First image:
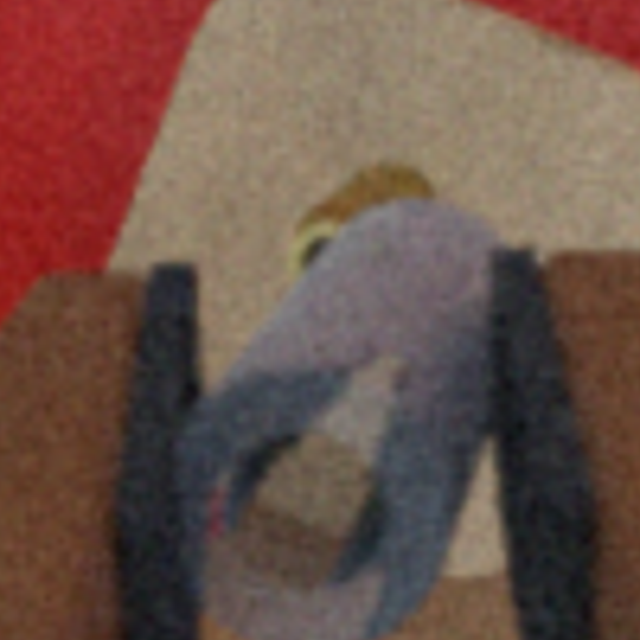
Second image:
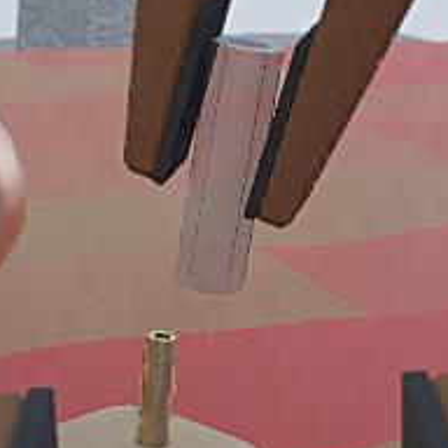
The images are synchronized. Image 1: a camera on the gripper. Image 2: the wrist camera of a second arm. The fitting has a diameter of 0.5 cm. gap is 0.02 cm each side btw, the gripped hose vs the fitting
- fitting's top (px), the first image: (327,263)
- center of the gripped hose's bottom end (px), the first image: (418,306)
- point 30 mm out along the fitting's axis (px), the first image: (155,409)
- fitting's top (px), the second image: (161,336)
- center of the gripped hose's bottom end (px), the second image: (208,283)
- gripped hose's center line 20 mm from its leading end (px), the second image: (232,138)
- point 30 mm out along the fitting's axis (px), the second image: (181,119)
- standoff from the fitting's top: 9 mm
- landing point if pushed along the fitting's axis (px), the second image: (201,344)
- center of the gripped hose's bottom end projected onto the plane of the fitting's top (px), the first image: (452,270)
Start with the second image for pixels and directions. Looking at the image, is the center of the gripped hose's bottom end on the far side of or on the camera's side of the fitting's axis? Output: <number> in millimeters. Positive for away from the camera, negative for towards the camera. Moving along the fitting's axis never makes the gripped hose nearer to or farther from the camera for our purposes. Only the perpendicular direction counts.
-2
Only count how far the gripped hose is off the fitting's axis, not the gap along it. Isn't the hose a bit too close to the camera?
Yes
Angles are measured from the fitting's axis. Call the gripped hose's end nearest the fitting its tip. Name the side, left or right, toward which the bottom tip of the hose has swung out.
left
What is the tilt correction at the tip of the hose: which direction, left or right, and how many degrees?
Right, 3.4°
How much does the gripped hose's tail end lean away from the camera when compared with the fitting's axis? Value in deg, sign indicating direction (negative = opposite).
-1.6
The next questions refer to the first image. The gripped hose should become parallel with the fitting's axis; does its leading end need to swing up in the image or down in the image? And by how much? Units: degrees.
0.6° down
